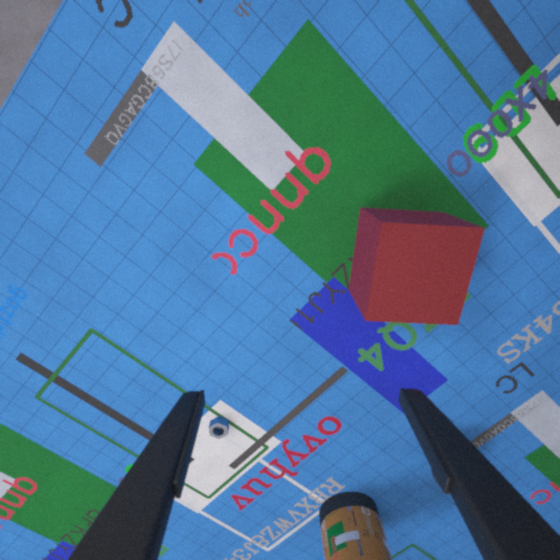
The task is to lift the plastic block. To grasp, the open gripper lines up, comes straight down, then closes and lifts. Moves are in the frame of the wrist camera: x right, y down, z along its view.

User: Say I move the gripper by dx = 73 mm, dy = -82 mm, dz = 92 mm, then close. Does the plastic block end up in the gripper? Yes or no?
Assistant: No
